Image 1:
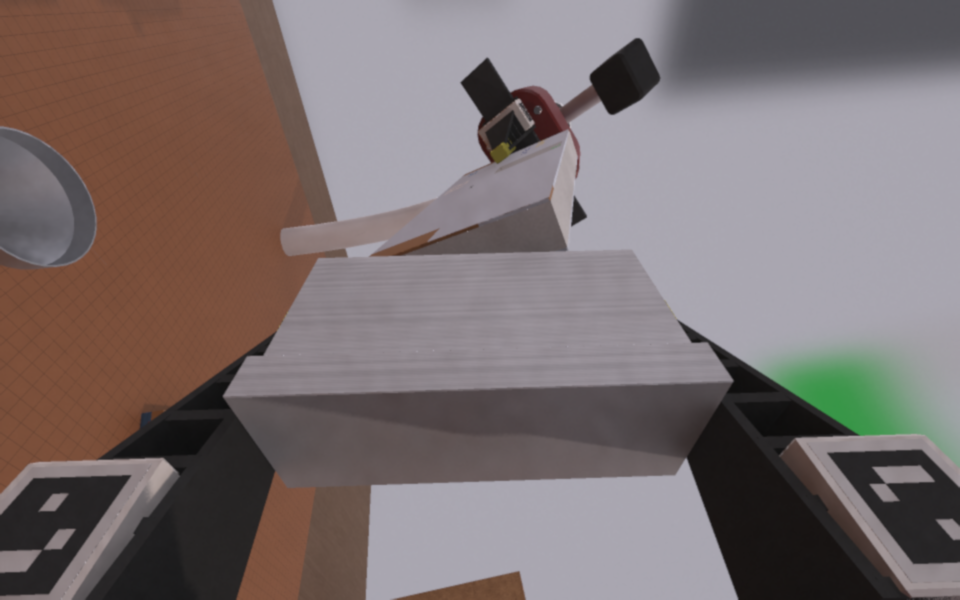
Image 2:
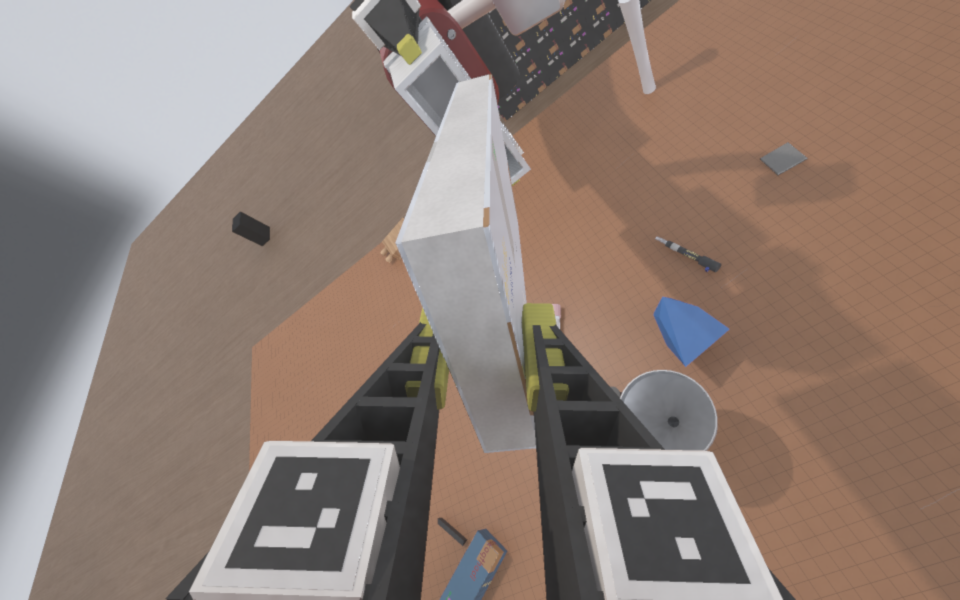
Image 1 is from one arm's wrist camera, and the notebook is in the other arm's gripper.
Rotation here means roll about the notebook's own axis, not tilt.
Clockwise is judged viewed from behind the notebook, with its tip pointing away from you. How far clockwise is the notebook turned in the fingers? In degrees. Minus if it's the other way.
-13
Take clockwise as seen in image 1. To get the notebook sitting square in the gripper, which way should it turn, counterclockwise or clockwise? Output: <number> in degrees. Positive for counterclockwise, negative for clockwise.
+13
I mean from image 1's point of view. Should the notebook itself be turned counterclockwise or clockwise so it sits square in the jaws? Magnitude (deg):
13° counterclockwise
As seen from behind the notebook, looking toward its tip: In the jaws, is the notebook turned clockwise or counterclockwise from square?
Counterclockwise
